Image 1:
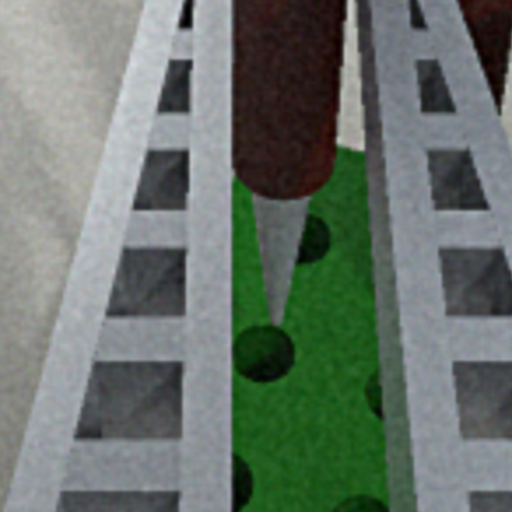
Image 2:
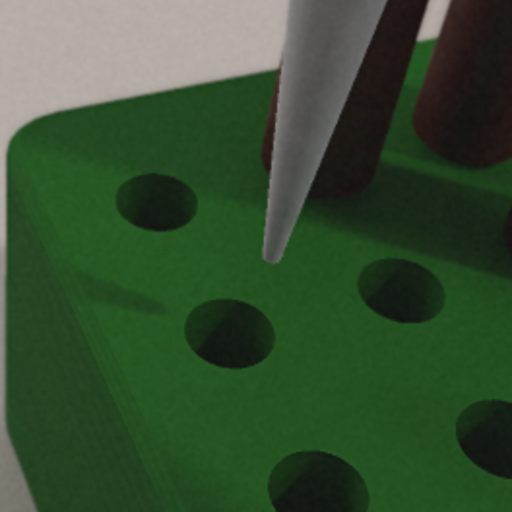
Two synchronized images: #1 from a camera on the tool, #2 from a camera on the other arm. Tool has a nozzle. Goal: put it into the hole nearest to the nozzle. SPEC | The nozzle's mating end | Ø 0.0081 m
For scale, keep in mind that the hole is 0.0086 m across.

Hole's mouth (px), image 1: [263, 353]
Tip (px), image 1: [275, 319]
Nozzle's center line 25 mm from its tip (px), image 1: [280, 203]
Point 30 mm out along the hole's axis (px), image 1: [266, 221]
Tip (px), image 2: [271, 256]
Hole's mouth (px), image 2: [229, 332]
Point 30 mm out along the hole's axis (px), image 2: [286, 76]
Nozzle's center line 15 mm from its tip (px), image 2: [305, 122]
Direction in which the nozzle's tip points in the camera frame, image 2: [-0.04, 0.65, 0.76]
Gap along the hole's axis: 10.8 mm
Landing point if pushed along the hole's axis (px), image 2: [252, 336]
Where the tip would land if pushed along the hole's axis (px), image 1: [274, 363]

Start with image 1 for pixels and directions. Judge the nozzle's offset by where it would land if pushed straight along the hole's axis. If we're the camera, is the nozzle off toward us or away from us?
toward us

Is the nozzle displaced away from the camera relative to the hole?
No

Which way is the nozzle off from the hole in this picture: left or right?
right

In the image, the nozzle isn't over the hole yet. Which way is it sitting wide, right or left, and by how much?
Right, 1.5 mm
